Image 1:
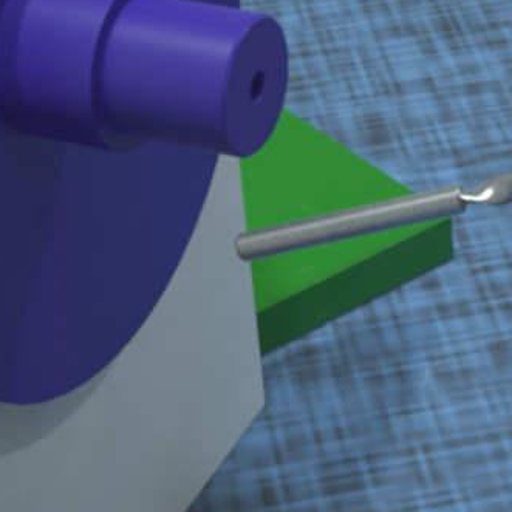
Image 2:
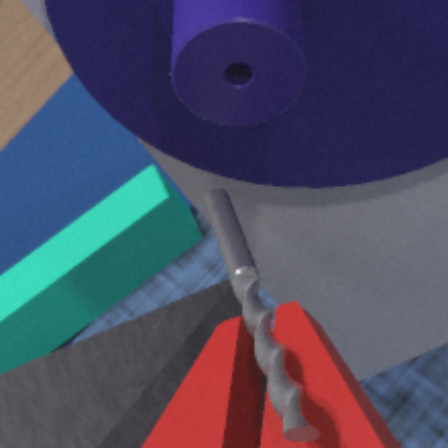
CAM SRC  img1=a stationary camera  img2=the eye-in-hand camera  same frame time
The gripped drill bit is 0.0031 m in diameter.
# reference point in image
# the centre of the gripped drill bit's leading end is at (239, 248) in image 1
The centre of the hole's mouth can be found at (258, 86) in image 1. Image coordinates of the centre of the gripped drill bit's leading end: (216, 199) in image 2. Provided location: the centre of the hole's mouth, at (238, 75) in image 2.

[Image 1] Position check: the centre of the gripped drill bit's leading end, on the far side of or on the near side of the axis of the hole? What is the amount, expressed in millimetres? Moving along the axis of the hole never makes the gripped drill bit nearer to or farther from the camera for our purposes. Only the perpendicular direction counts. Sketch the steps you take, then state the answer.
Image 1: leading end at (239, 248), hole at (258, 86)
Image 2: leading end at (216, 199), hole at (238, 75)
Let g be the gap along the axis, d the offset away from image 1's camera, and s the offset downward in image 1
s ≈ 17.5 mm
In image 1 it looks 1.1 mm out along the axis: 0.91 g + 0.42 d - 0.02 s = 1.1
In image 2 it looks -3.0 mm across the axis (right is positive): 0.99 d - 0.11 s = -3.0
Solving: g = 2.1 mm, d = -1.1 mm
Answer: 1.1 mm to the near side
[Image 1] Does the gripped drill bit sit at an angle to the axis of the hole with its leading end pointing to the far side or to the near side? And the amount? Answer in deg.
5° to the near side
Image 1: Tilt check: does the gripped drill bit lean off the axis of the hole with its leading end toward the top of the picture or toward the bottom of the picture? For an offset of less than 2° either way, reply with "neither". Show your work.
Leading end at (239, 248)
30 mm back along its center line: (507, 188)
If it were straight, that would be at (500, 303)
The difference has a component of 113.7 px toward the top of the picture
At about 9.67 px/mm, that's 113.7 / 9.67 = 11.8 mm
Its rear end leans asin(11.8 / 30) = 23° that way, so its leading end points toward the bottom of the picture
Answer: Down
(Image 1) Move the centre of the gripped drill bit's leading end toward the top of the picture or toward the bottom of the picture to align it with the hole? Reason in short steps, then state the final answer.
Leading end at (239, 248), hole at (258, 86)
Gap along the axis ≈ 2.1 mm
Pushed straight in, it lands at (222, 244)
Its miss has a component of 161.9 px toward the bottom of the picture
Scale that way ≈ 9.26 px/mm
Offset = 161.9 / 9.26 = 17.5 mm
Answer: Up
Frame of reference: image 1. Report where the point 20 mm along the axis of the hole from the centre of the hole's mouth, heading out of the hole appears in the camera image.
(428, 117)
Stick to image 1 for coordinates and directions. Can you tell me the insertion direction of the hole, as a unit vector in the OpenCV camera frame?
[-0.92, -0.17, 0.35]
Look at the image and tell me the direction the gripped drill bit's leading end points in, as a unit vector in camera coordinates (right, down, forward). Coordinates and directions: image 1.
[-0.95, 0.22, 0.23]
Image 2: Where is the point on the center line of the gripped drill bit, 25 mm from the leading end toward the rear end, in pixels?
(246, 280)
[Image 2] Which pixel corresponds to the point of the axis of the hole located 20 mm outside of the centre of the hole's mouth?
(241, 191)
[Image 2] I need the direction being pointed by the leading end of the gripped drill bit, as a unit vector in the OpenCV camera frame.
[-0.22, -0.13, 0.97]
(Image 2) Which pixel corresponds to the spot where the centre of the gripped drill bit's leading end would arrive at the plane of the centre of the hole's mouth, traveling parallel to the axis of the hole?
(216, 187)
